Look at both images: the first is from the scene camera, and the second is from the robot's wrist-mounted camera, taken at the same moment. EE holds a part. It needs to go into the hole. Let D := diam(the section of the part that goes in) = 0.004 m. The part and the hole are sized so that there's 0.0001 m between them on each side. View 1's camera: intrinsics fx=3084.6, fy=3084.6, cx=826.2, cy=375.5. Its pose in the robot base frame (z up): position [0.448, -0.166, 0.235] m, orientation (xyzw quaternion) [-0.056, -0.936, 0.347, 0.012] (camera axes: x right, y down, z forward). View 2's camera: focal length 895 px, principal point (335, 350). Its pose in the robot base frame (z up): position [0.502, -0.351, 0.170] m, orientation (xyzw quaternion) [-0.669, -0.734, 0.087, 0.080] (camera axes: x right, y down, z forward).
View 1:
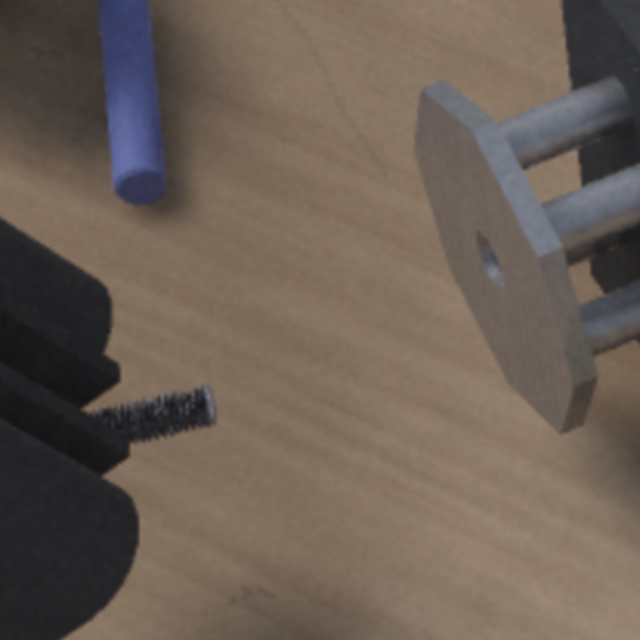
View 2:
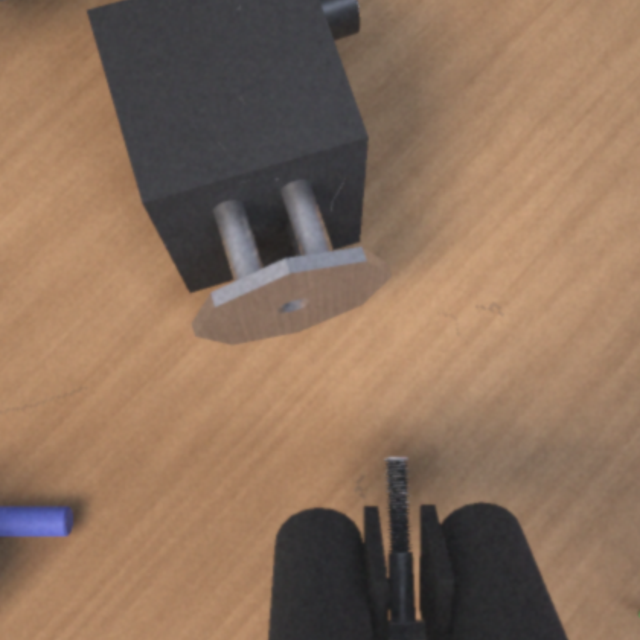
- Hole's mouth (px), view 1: (489, 259)
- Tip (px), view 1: (213, 404)
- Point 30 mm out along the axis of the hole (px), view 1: (183, 385)
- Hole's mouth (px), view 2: (293, 306)
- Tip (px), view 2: (396, 457)
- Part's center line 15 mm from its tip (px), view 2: (400, 557)
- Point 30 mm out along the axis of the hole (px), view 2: (349, 479)
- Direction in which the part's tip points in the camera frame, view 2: [-0.03, -0.98, 0.18]
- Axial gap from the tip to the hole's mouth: 29 mm
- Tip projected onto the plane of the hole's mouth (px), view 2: (337, 283)
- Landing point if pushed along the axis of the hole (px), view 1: (521, 276)
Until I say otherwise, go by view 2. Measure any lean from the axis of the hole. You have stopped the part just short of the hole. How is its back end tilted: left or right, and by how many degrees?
Left, 16°
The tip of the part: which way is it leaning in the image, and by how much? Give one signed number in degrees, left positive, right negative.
-16°
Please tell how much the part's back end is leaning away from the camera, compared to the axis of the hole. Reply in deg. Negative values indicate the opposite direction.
2
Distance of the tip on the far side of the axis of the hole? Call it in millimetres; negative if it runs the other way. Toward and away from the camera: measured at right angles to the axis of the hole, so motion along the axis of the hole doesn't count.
-4
